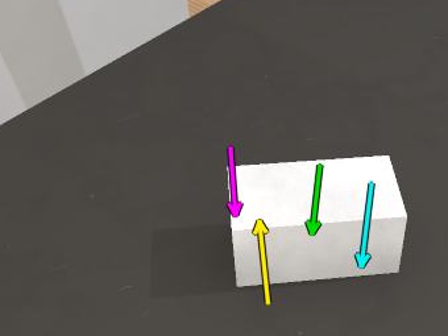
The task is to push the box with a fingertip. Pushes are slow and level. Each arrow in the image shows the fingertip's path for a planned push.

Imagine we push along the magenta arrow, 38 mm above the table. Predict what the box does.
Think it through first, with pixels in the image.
The push goes from (230, 148) to (235, 214).
In the image, it goes mostly down.
The center of mass is at (313, 220). Projected to the push's height, it's at (314, 197).
The push's line passes left of the center of mass.
Pushing down, left of the center of mass, turns it counterclockwise.
Answer: It slides, and turns counterclockwise by about 35° (seen from above).
